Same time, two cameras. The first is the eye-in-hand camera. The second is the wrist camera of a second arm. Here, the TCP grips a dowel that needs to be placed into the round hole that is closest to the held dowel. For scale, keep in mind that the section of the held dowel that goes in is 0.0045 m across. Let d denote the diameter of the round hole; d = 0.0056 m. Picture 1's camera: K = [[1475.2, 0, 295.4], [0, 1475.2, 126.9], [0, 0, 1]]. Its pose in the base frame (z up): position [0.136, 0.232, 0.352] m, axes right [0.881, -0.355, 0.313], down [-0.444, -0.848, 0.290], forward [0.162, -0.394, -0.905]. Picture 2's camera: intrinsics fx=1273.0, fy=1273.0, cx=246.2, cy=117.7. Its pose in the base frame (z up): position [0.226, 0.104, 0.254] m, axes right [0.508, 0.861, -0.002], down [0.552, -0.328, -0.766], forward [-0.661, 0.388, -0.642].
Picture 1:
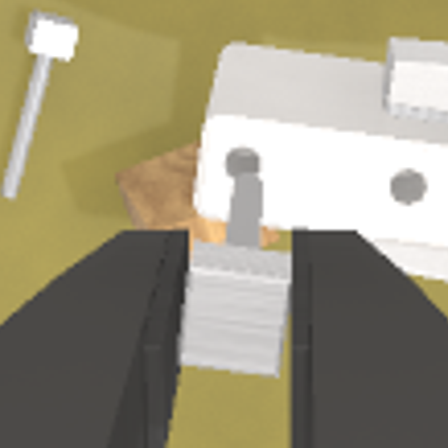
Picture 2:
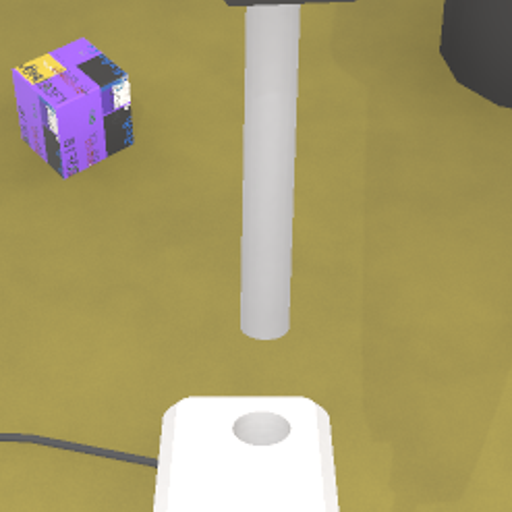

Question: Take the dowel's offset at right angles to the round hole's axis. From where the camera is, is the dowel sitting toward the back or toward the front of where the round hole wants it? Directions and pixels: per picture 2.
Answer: front

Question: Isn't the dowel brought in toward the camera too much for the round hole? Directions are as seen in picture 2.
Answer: Yes

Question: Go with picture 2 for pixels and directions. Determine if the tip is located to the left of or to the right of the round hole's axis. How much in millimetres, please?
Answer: Right, 0.2 mm
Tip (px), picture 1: x=248, y=187
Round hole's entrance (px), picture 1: x=242, y=164
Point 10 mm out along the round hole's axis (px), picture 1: x=240, y=184
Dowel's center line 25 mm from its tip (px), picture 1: x=242, y=243
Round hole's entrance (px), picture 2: x=261, y=428
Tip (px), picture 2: x=264, y=326
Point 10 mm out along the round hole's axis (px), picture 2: x=262, y=337
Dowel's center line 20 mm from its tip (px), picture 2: x=270, y=124
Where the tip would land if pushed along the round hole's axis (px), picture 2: x=264, y=435
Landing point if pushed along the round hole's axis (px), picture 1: x=250, y=163
